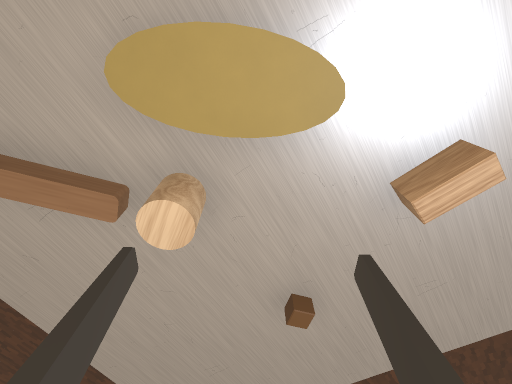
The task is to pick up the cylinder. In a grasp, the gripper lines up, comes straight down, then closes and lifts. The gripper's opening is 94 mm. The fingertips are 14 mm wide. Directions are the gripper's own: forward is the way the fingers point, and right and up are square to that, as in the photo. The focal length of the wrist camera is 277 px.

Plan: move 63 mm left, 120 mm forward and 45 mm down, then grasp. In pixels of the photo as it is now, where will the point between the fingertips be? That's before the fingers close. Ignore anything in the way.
(178, 209)

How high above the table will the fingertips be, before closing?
27 mm

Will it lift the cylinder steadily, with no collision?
Yes.
